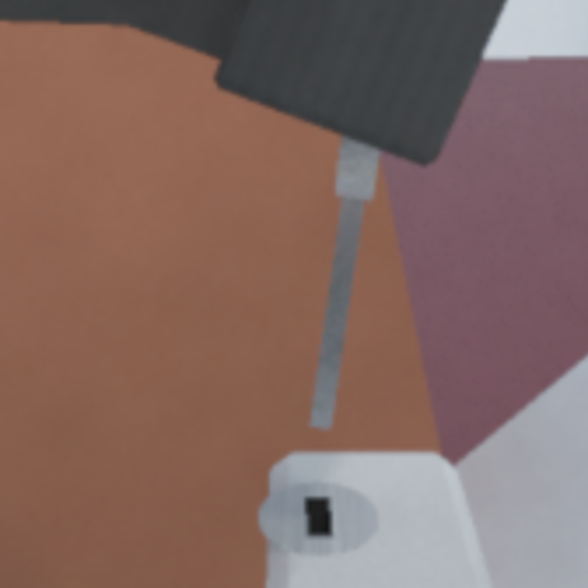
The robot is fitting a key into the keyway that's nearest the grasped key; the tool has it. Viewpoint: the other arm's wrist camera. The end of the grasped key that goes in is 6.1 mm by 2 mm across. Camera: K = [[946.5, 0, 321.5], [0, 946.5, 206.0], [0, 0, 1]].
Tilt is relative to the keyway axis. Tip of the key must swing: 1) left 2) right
2
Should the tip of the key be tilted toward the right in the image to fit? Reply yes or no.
yes
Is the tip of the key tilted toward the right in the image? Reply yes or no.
no
